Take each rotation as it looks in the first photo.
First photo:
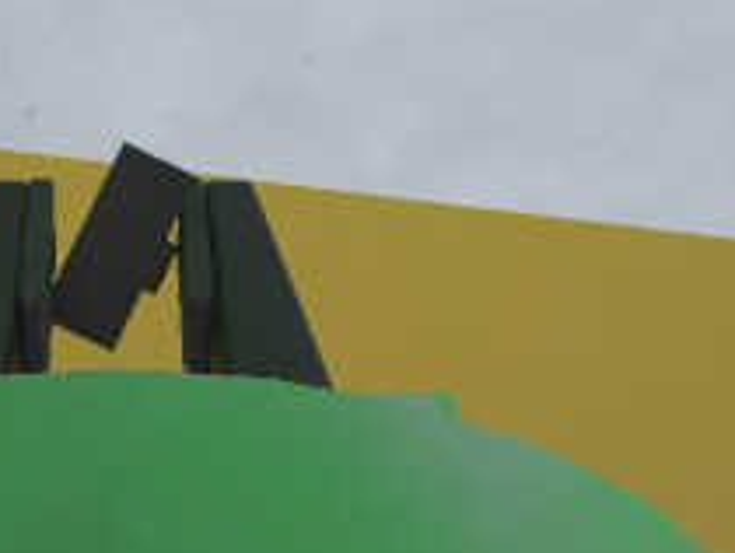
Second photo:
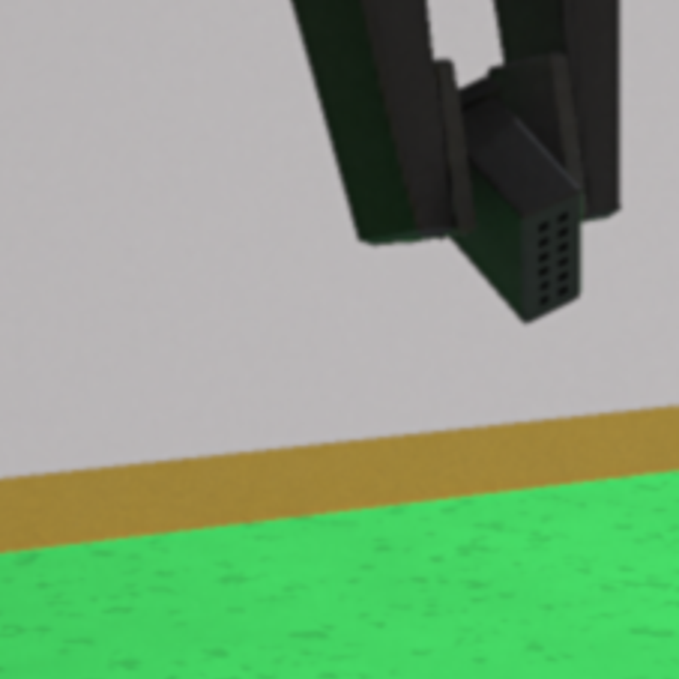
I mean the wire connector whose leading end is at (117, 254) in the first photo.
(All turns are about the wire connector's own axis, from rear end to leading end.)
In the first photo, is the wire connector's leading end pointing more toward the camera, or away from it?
away
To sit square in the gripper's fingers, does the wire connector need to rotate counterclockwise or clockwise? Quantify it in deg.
counterclockwise, 25.8°
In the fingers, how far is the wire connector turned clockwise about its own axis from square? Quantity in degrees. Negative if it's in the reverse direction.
25.8
